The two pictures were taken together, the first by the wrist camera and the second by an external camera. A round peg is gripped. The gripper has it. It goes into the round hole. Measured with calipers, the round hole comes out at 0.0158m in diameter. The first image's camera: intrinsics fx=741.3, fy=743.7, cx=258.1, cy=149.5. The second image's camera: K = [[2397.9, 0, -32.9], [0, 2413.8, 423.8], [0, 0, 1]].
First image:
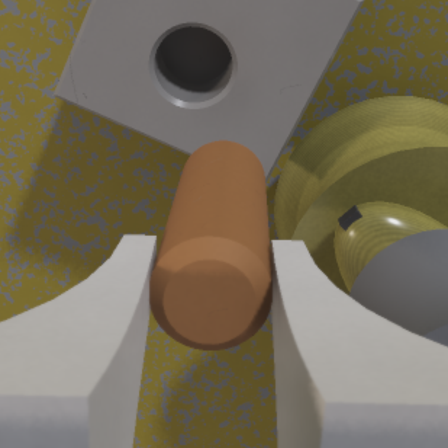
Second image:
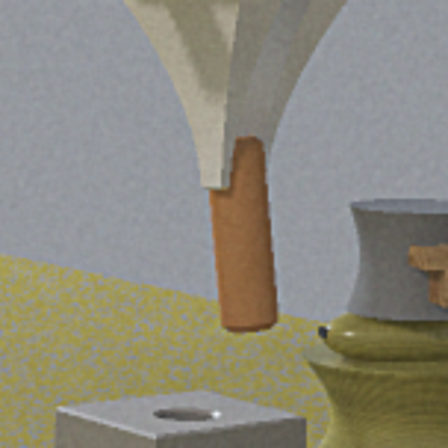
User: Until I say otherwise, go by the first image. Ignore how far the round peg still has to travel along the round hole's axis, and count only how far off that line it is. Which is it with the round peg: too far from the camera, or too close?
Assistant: Too far from the camera, 14 mm.
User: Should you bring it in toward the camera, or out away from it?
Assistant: In toward the camera
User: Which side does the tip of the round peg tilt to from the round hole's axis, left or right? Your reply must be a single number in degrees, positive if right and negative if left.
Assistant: 2
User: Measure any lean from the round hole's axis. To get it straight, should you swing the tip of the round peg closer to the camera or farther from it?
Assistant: closer
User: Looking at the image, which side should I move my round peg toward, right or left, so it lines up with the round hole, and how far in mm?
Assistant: Left, 8 mm
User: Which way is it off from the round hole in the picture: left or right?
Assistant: Right
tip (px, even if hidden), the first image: (223, 177)
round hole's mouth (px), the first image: (193, 66)
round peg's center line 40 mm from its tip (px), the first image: (213, 271)
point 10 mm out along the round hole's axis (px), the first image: (190, 80)
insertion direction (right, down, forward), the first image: [-0.04, -0.37, 0.93]
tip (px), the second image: (250, 329)
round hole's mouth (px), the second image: (187, 414)
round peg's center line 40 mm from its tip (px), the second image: (236, 172)
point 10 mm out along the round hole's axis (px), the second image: (188, 376)
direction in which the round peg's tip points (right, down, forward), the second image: [0.11, 0.98, 0.15]
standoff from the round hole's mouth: 22 mm
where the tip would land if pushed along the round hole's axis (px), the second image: (248, 416)
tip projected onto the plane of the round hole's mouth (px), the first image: (224, 134)
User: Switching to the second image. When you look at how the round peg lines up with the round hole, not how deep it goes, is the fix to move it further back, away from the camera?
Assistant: Yes
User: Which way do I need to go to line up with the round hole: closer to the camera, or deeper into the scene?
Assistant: Deeper into the scene.
